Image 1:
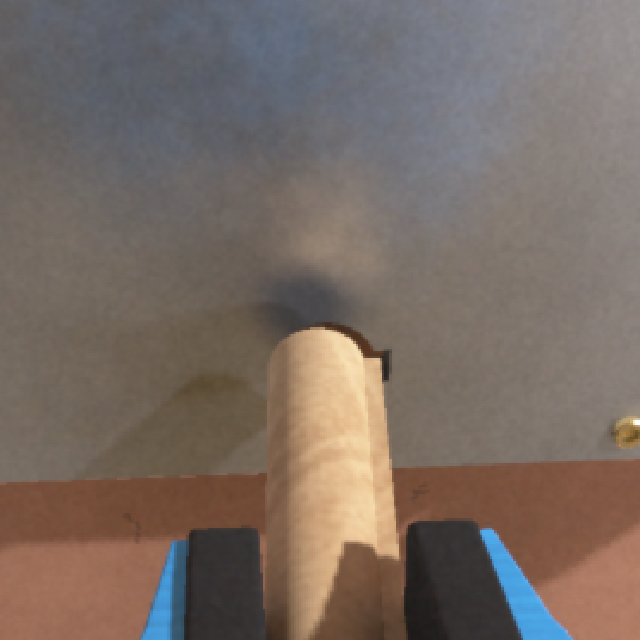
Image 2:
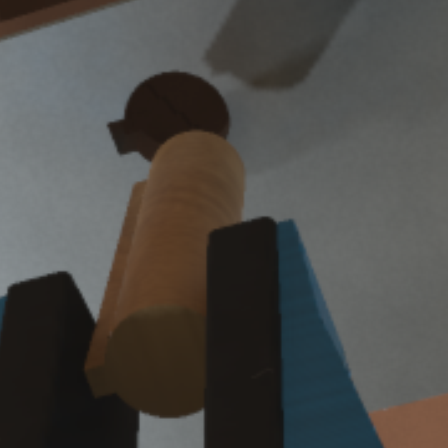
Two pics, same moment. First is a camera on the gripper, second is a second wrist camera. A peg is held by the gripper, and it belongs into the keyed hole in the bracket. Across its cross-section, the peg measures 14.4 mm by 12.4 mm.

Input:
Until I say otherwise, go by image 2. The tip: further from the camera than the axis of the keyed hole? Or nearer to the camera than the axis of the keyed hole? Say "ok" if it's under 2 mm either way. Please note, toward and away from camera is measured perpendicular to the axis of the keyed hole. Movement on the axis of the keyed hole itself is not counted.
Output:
Further

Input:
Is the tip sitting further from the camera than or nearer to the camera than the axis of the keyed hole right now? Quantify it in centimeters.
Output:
Further, 0.35 cm

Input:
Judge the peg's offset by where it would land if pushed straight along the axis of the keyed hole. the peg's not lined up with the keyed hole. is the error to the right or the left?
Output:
to the right

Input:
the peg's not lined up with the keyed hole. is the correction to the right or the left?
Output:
to the left

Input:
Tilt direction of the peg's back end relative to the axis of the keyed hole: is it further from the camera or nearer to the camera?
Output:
Nearer

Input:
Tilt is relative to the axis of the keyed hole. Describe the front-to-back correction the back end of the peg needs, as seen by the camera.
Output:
Leaning away from the camera

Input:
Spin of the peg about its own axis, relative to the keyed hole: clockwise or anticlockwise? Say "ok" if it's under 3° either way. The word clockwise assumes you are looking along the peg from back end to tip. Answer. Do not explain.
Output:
ok
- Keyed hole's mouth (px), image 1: (324, 368)
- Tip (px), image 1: (316, 368)
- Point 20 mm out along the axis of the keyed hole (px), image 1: (337, 451)
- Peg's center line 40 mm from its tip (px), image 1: (323, 596)
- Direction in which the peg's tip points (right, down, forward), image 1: [0.01, -0.70, 0.71]
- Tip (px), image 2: (197, 176)
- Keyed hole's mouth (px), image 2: (176, 121)
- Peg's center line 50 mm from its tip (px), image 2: (171, 340)
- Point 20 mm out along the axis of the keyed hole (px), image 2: (163, 187)
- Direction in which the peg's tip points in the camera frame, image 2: [0.04, -0.41, 0.91]
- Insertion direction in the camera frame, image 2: [0.05, -0.51, 0.86]
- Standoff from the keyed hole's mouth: 0.81 cm
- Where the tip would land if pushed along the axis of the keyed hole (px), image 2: (201, 150)
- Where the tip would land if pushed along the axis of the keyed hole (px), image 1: (311, 336)

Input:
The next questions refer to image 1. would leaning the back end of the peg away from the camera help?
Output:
no

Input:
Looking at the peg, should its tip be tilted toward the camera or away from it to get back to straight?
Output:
away
